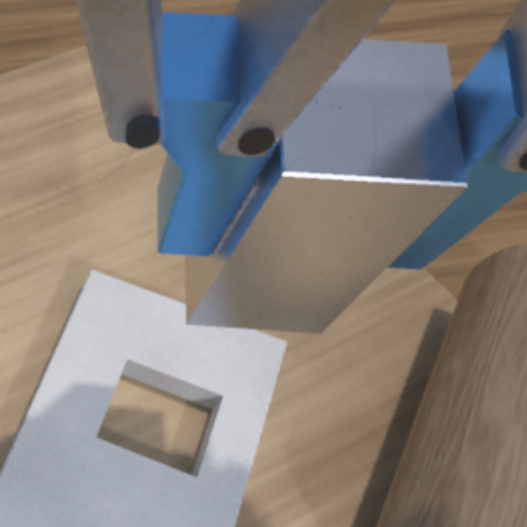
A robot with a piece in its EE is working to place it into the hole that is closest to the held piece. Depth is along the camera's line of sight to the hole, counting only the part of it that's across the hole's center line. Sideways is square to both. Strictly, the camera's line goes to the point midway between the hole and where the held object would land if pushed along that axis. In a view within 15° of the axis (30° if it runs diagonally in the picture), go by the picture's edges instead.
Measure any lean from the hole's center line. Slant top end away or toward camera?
away

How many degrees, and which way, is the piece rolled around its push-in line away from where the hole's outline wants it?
19° counterclockwise.

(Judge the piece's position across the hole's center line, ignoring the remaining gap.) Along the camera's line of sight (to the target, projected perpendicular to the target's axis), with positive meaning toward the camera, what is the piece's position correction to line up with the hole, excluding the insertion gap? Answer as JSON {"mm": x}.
{"mm": 2.2}
